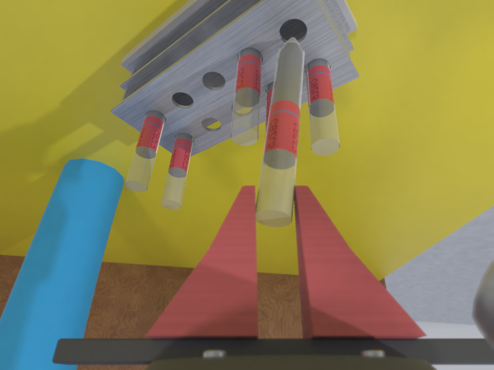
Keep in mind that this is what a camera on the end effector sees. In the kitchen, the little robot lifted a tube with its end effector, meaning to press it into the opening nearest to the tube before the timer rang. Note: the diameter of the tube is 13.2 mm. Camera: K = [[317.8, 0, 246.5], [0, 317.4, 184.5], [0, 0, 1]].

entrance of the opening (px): [293, 32]
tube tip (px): [292, 40]
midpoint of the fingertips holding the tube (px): [274, 188]
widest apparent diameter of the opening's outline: 28 px
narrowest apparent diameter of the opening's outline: 25 px
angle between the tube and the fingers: 8°
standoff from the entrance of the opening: 2.2 mm
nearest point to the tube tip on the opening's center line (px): [293, 34]
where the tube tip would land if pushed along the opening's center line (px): [292, 37]
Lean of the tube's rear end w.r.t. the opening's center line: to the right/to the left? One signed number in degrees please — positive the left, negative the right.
5
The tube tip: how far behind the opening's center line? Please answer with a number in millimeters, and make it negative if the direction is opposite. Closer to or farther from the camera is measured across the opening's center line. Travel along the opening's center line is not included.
2.9
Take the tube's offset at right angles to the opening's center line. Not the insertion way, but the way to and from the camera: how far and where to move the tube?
2.9 mm closer to the camera
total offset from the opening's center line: 2.9 mm
